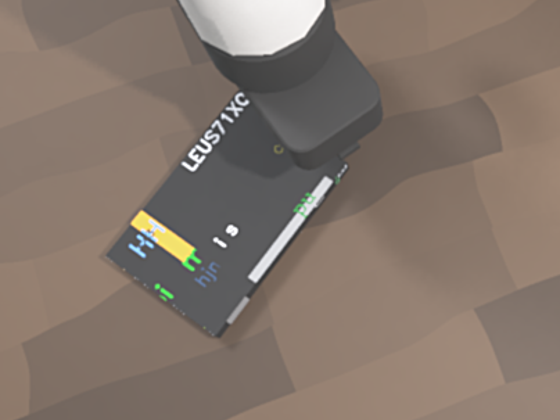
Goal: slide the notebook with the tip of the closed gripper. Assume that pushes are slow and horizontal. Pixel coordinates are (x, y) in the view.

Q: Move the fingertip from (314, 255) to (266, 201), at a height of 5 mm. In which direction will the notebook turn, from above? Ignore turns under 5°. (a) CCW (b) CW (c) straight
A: a
